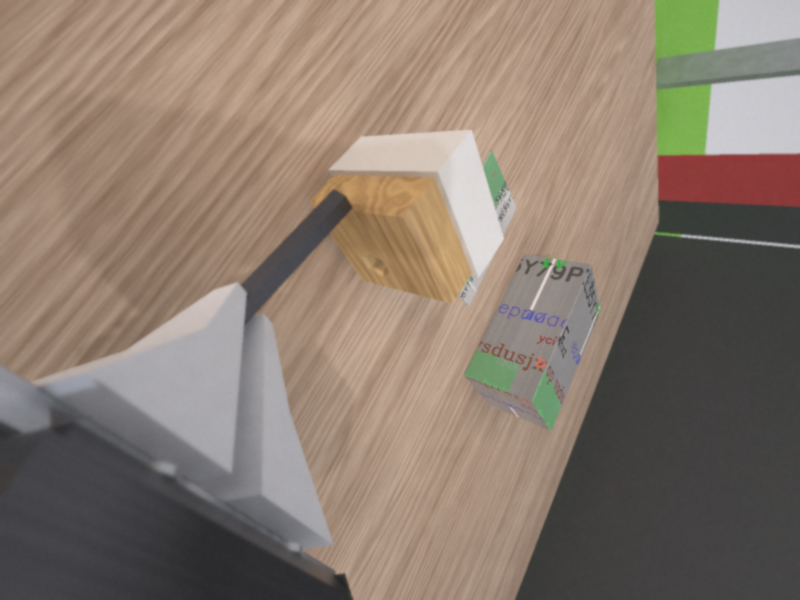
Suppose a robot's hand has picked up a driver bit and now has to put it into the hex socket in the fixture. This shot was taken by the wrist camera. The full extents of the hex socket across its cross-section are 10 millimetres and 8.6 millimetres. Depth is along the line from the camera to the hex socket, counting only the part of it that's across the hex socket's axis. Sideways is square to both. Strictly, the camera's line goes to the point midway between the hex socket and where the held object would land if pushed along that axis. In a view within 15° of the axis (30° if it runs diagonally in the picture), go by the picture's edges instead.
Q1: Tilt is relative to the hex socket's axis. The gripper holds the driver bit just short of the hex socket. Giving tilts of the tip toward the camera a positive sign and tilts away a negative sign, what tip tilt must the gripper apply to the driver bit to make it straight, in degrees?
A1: -3°
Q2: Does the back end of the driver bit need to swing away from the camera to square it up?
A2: No
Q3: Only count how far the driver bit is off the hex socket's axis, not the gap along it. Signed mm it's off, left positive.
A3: 22.4 mm
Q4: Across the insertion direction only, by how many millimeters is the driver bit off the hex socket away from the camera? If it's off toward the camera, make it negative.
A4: -20.8 mm
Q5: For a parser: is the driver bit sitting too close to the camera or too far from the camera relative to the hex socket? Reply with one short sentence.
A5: It is too close to the camera.
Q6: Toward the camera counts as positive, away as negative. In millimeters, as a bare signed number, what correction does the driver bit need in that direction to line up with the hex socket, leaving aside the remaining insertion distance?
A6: -20.8
